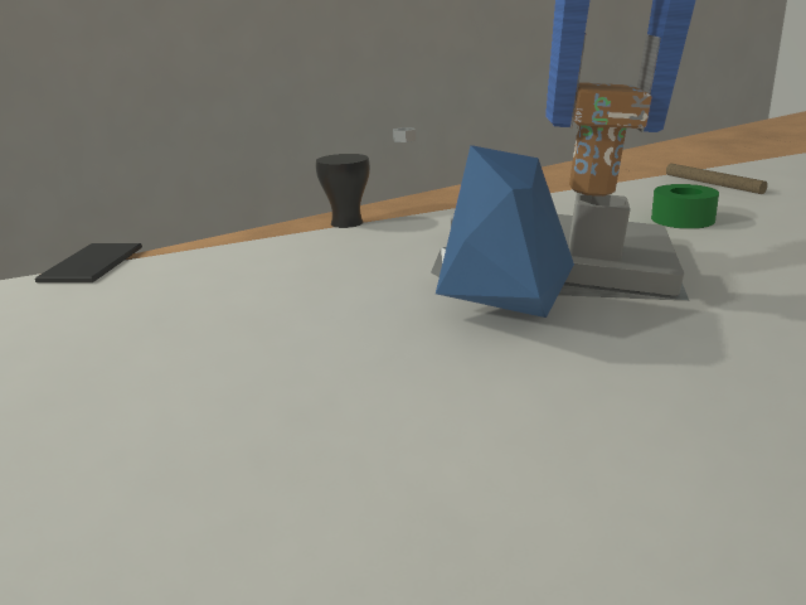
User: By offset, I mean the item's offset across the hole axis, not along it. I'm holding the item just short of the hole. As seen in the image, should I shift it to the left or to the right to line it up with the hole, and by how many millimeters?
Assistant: To the right, 4.9 mm
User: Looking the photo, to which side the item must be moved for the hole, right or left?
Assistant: Right
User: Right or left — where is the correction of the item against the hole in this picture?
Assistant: Right
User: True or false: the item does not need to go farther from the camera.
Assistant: False
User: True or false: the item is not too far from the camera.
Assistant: True
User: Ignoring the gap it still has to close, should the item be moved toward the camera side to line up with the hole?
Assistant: No
